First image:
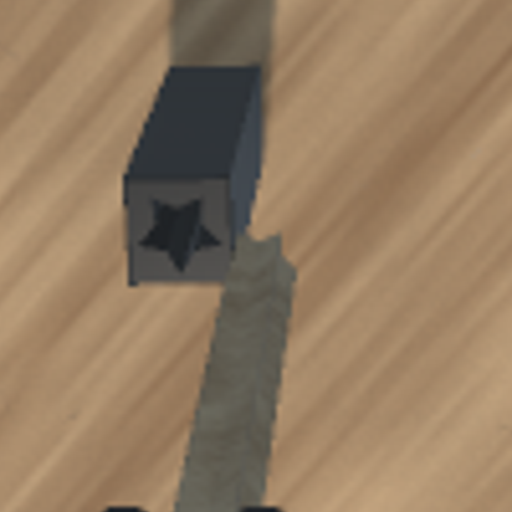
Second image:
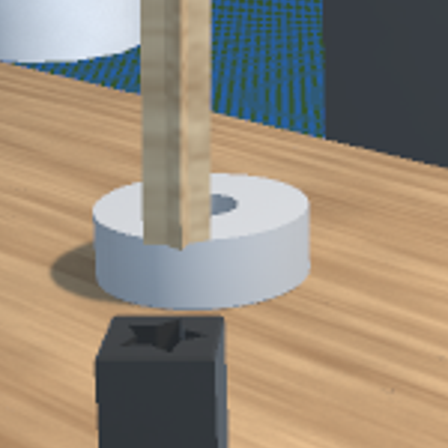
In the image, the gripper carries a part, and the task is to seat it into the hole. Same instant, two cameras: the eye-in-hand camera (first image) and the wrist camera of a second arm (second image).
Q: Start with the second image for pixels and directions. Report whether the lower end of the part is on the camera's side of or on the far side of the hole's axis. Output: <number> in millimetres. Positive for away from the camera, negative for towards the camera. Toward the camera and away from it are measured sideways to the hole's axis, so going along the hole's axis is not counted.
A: 9
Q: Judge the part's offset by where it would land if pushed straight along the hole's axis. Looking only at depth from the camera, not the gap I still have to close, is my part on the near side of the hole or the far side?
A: It's on the far side.
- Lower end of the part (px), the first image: [261, 260]
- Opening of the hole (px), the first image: [178, 231]
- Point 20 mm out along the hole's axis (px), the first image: [156, 302]
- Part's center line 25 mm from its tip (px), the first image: [241, 366]
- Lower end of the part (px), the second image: [174, 239]
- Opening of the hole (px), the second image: [161, 335]
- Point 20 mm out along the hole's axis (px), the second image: [152, 151]
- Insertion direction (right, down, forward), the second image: [0.02, 0.97, 0.26]
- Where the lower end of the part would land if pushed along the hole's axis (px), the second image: [177, 301]
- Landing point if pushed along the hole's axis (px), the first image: [266, 235]
